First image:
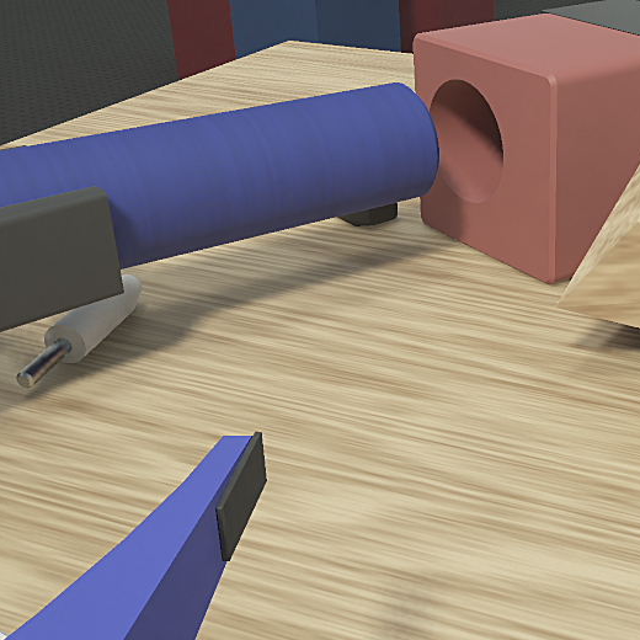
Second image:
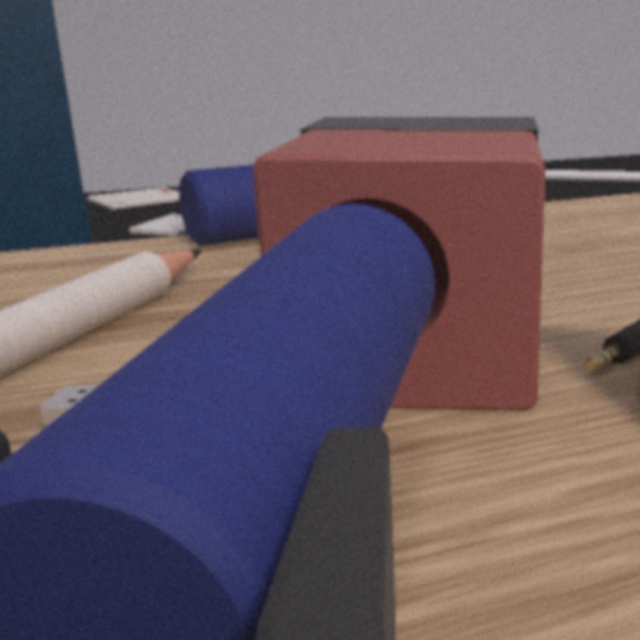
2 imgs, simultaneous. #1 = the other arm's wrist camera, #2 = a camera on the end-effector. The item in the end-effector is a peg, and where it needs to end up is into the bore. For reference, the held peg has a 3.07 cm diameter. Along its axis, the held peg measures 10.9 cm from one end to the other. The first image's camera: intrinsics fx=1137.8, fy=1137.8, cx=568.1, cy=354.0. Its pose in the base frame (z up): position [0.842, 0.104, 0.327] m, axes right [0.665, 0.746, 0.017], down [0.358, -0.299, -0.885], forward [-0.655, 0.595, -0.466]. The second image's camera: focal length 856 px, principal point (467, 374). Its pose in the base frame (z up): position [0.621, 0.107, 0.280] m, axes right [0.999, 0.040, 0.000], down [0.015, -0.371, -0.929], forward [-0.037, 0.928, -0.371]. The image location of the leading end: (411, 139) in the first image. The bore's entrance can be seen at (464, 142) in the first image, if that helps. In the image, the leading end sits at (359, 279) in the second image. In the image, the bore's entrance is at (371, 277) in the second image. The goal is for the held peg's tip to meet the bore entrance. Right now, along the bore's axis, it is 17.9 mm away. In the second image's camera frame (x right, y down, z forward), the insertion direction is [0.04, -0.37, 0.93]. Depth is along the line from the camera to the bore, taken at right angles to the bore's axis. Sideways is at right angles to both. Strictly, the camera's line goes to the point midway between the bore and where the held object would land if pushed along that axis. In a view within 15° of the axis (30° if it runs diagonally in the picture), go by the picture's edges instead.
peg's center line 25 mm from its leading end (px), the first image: (328, 156)
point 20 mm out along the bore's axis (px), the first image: (405, 155)
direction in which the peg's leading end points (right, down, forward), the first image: [0.78, -0.28, 0.56]
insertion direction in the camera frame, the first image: [0.75, -0.30, 0.59]
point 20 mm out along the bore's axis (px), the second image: (356, 304)
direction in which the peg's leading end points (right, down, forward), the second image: [0.08, -0.37, 0.92]
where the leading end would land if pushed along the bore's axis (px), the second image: (372, 257)
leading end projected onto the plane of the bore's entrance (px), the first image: (465, 127)
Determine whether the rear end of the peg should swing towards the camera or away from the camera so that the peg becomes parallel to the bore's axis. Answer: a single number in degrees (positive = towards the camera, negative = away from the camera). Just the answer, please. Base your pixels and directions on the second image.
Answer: 1.4
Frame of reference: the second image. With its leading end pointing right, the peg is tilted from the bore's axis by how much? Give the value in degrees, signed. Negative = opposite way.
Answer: 2.1
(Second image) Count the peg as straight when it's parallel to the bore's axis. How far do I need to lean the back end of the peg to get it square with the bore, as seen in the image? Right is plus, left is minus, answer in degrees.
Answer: 2.1°
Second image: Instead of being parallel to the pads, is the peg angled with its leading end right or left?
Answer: right
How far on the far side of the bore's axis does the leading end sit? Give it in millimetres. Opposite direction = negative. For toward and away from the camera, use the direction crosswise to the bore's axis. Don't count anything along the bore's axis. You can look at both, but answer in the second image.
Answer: -3.9
